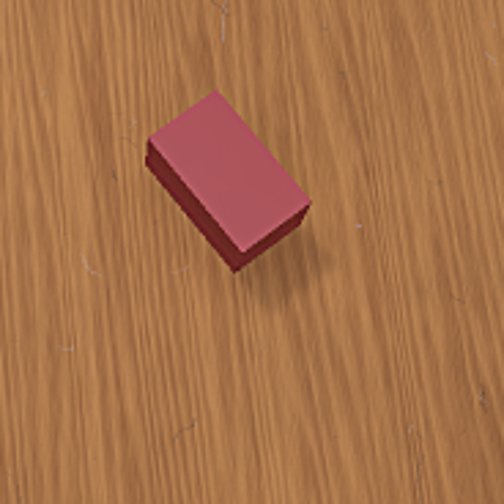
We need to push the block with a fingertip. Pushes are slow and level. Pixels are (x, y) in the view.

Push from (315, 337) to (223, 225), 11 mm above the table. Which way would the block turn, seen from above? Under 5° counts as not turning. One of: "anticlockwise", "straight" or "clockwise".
clockwise
